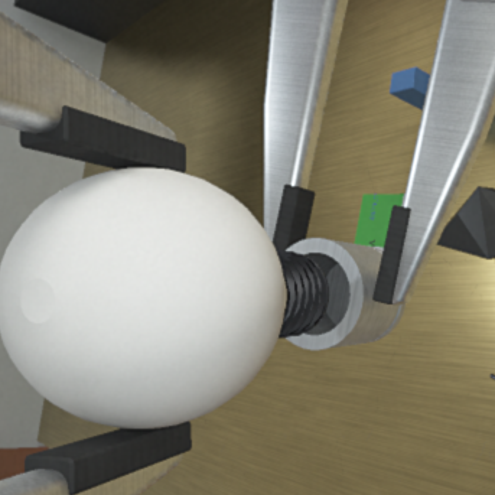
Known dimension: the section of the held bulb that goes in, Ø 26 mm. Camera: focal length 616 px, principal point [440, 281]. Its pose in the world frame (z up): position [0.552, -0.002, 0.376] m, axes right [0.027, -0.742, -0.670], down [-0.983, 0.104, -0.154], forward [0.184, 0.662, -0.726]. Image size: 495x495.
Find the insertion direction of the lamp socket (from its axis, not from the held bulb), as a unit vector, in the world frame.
[0.16, 0.35, -0.93]
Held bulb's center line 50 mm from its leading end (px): [179, 296]
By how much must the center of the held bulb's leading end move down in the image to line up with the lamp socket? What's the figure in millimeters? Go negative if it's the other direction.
-0.1
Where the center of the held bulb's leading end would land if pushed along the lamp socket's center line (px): [313, 293]
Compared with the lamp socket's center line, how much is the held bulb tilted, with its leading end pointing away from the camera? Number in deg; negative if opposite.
5
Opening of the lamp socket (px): [313, 293]
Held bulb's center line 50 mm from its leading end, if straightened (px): [164, 292]
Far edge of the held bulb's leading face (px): [259, 293]
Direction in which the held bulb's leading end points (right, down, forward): [0.28, 0.00, 0.96]
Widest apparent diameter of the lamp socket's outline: 83 px
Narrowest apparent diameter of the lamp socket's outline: 71 px
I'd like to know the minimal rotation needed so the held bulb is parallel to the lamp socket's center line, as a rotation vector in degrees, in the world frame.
[-5, 2, 0]
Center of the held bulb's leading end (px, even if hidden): [293, 293]
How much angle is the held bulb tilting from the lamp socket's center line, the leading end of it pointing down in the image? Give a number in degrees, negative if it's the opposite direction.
-1
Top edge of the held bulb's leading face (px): [293, 255]
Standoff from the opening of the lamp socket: 10.9 mm
